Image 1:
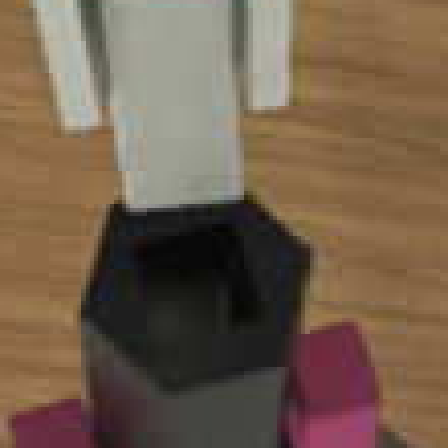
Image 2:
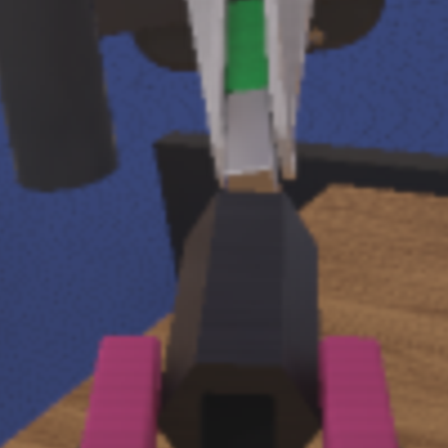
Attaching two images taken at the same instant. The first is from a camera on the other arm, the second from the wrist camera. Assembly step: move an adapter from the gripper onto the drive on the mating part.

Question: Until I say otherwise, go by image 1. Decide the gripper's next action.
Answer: Tilt the adapter's rear end 2° to the right, pivoting on its leading end. Turn it 10° anticlockwise, as seen from its rear end. Shift the adapter 3 mm away from the viewer. Then slide it straight on.
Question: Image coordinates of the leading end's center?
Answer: [196, 282]
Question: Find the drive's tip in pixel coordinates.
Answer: [180, 152]
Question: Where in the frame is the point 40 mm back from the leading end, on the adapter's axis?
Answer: [193, 408]
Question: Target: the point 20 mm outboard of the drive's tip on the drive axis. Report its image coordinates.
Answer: [189, 238]
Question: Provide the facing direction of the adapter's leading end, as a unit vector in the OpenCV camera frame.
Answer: [0.01, -0.42, -0.91]
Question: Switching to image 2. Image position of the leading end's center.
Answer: [251, 241]
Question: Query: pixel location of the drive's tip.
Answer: [251, 192]
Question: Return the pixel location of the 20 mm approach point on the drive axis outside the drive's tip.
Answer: [252, 246]
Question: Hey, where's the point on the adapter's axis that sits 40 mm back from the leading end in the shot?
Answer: [240, 390]
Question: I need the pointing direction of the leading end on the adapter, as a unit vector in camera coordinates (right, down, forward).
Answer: [0.04, -0.38, 0.92]
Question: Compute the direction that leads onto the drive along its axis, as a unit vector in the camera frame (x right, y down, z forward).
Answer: [0.00, -0.38, 0.93]
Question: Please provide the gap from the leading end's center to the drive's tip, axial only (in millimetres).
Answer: 23 mm
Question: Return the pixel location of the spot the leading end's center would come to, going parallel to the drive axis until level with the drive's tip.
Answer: [250, 178]
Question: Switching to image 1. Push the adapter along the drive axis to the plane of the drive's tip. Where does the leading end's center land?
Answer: [186, 185]
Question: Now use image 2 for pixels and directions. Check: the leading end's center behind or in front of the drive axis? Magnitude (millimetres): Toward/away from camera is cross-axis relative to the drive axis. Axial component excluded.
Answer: In front, 3 mm
